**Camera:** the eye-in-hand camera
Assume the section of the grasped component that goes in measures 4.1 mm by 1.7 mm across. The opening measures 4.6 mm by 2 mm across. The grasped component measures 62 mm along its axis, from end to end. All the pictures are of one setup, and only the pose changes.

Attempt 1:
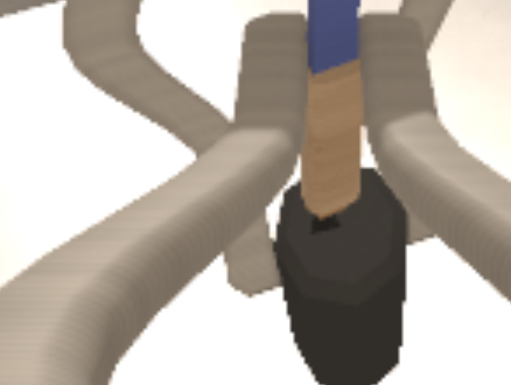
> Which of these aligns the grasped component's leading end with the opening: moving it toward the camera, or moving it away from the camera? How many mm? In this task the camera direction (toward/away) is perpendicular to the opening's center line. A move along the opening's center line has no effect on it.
0.2 mm toward
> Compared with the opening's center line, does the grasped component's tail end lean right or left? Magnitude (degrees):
4 degrees right
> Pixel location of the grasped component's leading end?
x=330, y=208
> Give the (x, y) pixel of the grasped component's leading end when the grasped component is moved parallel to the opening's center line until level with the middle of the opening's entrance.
x=331, y=220

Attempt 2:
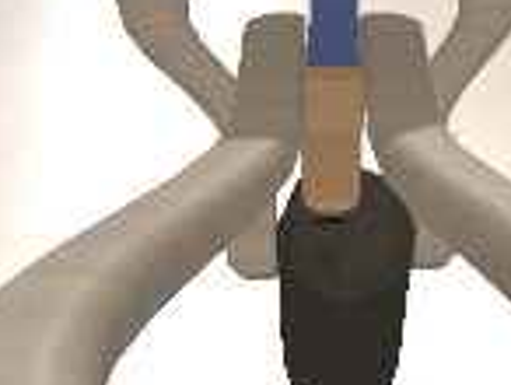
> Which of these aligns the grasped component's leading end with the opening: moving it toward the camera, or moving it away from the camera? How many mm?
0.0 mm
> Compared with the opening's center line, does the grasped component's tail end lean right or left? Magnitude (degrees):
0 degrees
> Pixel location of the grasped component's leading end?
x=330, y=208
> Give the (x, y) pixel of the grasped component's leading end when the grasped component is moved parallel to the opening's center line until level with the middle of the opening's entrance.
x=330, y=216

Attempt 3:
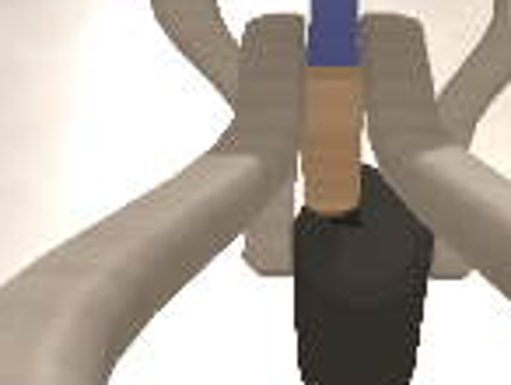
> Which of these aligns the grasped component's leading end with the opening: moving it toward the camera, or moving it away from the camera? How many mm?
1.1 mm toward
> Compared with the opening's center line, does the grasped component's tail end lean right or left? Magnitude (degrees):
0 degrees
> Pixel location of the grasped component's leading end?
x=330, y=208
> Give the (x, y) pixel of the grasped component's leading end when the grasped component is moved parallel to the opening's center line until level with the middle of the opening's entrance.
x=330, y=210
